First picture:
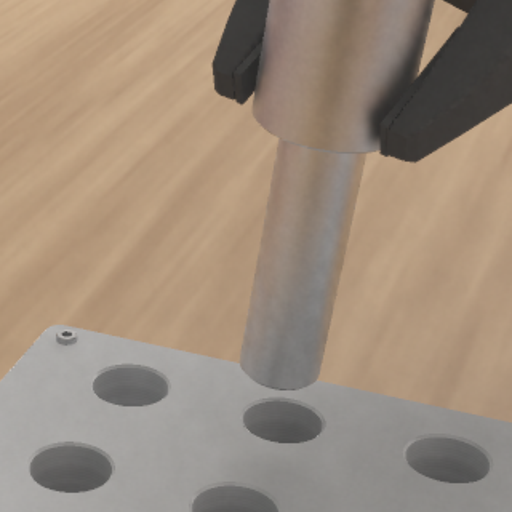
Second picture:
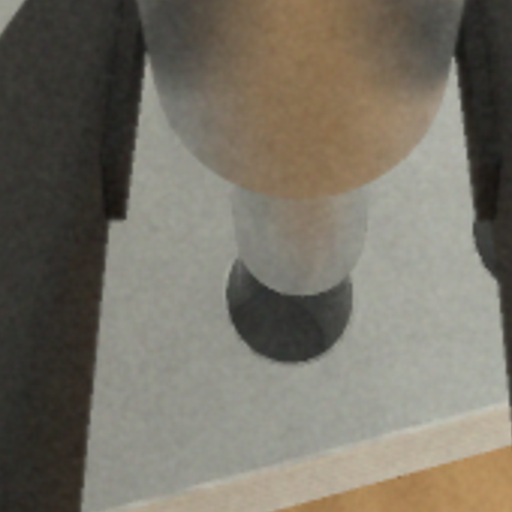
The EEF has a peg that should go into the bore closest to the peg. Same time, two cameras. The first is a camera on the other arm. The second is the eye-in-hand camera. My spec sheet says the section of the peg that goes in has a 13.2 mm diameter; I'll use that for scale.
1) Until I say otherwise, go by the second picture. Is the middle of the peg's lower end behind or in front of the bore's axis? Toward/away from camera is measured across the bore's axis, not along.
behind

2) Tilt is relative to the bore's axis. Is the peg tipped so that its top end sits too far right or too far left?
left

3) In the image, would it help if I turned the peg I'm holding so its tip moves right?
No

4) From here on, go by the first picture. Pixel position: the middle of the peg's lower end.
(278, 370)

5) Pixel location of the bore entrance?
(282, 419)

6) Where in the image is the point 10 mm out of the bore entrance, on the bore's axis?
(287, 369)

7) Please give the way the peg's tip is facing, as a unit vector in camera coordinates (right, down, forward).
[-0.07, 0.85, 0.52]

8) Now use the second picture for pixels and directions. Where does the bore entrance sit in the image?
(290, 292)

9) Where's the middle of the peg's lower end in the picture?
(300, 228)

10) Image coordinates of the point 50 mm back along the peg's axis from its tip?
(300, 22)

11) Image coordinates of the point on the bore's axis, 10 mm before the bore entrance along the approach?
(298, 265)

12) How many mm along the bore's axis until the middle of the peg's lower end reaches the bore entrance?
11.3 mm

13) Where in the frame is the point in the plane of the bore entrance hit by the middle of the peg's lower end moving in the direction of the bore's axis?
(291, 260)

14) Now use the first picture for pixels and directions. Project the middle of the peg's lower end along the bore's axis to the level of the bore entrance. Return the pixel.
(272, 427)

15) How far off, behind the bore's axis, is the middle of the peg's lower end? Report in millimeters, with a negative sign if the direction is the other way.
-2.8

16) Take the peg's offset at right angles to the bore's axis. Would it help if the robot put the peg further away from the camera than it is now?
Yes
